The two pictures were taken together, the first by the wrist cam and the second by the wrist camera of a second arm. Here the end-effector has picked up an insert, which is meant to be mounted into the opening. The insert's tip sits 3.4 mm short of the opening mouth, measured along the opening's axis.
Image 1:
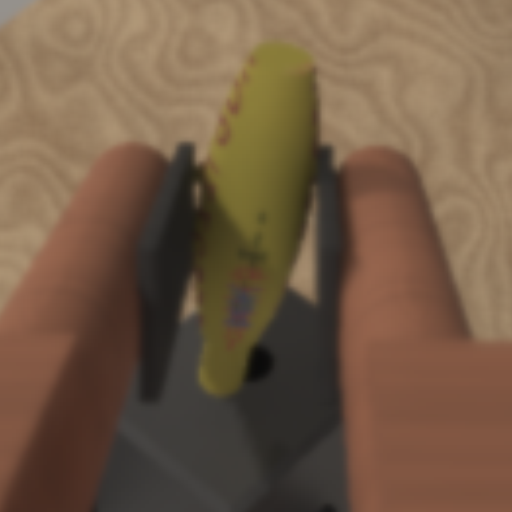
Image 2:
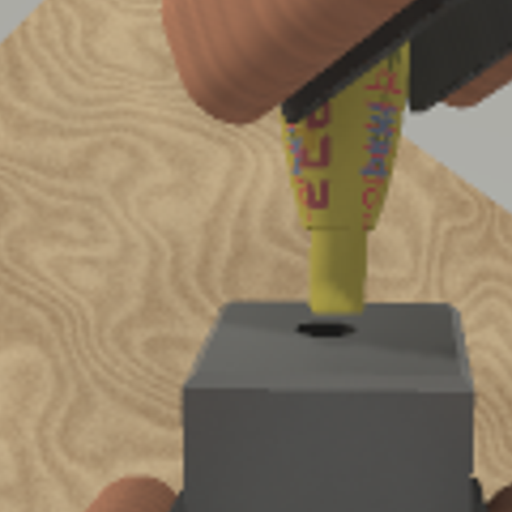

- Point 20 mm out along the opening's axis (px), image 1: (248, 256)
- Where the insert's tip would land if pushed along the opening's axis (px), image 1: (220, 399)
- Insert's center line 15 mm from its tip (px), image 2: (340, 163)
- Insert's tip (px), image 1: (219, 382)
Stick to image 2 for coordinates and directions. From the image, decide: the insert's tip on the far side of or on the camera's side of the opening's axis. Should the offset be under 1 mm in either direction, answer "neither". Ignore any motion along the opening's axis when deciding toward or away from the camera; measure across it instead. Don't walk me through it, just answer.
Camera's side
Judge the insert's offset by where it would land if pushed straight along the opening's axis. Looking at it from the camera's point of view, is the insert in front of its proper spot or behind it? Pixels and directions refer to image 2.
front
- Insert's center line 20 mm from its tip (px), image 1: (244, 257)
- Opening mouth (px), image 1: (250, 362)
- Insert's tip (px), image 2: (337, 313)
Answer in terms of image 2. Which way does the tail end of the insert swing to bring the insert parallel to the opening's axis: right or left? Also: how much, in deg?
1° left
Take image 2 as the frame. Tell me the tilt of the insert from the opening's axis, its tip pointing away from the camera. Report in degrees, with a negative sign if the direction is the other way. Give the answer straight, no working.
-14
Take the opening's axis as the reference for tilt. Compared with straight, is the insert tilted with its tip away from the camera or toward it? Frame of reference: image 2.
It's tilted with its tip toward the camera.
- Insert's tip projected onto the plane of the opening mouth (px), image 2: (336, 346)
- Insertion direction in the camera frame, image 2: [-0.02, 0.95, 0.30]
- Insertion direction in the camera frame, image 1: [0.00, 0.76, 0.65]
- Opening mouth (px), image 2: (326, 329)
